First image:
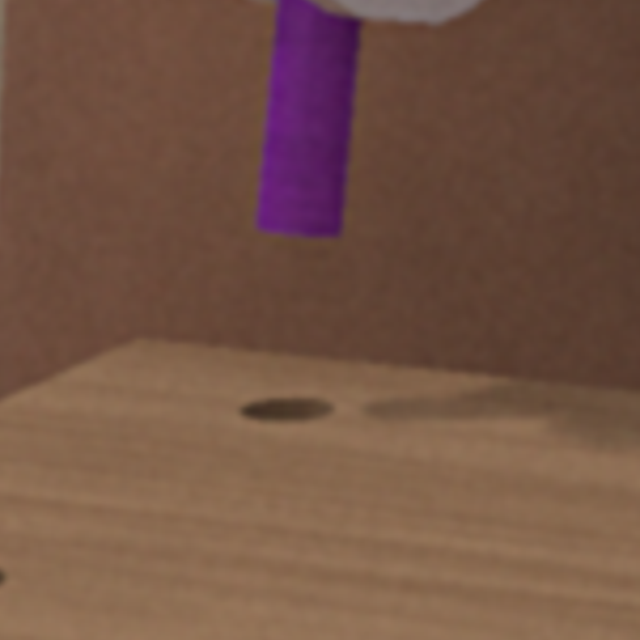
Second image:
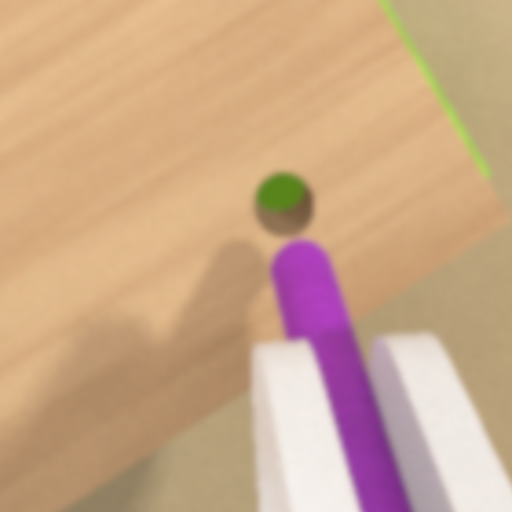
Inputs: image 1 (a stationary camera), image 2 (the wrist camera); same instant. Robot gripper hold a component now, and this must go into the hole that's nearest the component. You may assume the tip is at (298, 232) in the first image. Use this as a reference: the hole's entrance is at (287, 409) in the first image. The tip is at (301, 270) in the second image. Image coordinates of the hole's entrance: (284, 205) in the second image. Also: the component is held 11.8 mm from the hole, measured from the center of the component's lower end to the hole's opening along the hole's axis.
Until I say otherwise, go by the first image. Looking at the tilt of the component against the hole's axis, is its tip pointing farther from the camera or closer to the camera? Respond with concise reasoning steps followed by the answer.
If it were straight, the component would be seen about 77° from end-on
It's seen about 85° from end-on
Its back end leans 85 - 77 = 8° farther from the camera, so its tip points closer to the camera
So: closer
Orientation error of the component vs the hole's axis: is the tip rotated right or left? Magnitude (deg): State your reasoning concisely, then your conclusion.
Tip at (298, 232)
10 mm back along its center line: (313, 82)
If it were straight, that would be at (292, 84)
The difference has a component of 20.2 px right
At about 15.05 px/mm, that's 20.2 / 15.05 = 1.3 mm
Its back end leans asin(1.3 / 10) = 7° that way, so its tip points left
So: left, 7 deg
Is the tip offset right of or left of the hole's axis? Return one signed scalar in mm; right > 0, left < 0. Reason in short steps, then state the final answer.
Tip at (298, 232), hole at (287, 409)
Gap along the axis ≈ 11.8 mm
Pushed straight in, it lands at (305, 405)
Its miss has a component of 18.1 px right
Scale that way ≈ 14.99 px/mm
Offset = 18.1 / 14.99 = 1.2 mm
So: 1.2
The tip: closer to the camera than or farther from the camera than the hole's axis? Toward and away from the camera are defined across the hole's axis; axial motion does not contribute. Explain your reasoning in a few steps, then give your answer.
The first image: tip at (298, 232), hole at (287, 409)
The second image: tip at (301, 270), hole at (284, 205)
Let g be the gap along the axis, d the offset away from the first image's camera, and s the offset to the right in the first image
s ≈ 1.2 mm
In the first image it looks 11.7 mm out along the axis: 0.97 g + 0.26 d = 11.7
In the second image it looks -0.3 mm across the axis (right is positive): 0.68 d - 0.73 s = -0.3
Solving: g = 11.8 mm, d = 0.8 mm
So: farther
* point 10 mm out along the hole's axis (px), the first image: (281, 262)
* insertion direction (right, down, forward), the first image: [0.04, 0.99, 0.10]
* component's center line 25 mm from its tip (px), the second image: (364, 490)
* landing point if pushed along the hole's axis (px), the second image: (286, 220)
